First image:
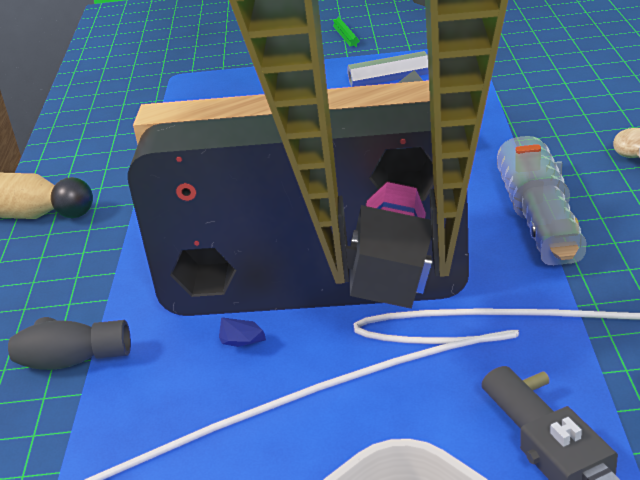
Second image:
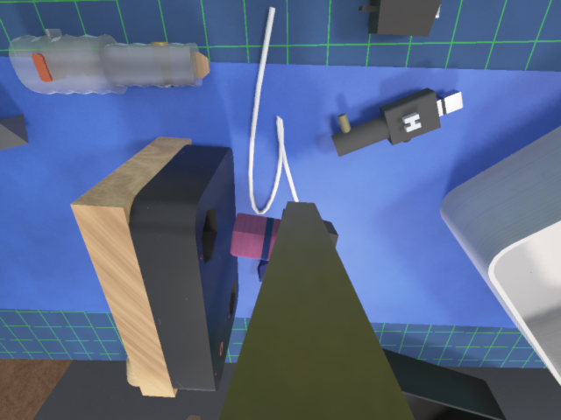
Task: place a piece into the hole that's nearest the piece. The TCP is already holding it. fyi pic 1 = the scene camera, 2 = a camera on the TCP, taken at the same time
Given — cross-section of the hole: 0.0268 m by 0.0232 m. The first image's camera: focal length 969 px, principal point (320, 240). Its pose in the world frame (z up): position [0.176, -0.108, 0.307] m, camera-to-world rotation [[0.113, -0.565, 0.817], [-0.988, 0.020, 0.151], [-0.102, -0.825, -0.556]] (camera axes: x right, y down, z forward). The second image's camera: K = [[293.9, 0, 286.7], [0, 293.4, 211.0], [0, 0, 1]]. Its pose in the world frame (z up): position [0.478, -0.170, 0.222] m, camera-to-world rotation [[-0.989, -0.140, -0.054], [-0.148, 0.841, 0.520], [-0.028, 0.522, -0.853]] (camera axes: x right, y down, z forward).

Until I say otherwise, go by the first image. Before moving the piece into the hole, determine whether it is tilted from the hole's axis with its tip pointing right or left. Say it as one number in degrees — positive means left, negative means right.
-6.8
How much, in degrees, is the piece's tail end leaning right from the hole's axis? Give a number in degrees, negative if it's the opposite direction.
-6.8
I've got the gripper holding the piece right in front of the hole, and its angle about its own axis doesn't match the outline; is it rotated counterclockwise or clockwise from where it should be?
It's rotated 14.9° clockwise from where it should be.
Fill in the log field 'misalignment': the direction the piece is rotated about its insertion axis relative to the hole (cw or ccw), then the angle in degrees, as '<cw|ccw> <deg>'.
cw 14.9
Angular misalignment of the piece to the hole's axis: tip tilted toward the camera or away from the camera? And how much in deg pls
toward, 0.8 deg
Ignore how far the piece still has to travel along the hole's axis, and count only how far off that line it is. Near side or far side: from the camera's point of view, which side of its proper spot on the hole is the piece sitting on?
Far side
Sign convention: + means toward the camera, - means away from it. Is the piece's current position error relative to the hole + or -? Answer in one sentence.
The error is -.
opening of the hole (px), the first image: (405, 175)
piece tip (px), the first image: (396, 205)
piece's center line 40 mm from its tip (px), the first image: (388, 267)
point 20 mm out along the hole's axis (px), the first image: (407, 202)
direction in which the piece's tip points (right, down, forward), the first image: [0.14, -0.58, 0.80]
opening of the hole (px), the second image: (210, 235)
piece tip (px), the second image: (234, 234)
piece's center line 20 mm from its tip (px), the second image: (274, 240)
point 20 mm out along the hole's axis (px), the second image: (253, 237)
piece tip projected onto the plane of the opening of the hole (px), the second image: (214, 233)
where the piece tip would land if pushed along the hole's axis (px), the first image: (395, 192)
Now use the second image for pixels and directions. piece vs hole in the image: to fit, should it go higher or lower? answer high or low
low
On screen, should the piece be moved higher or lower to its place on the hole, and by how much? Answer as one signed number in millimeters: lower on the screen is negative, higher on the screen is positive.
-1.0 mm
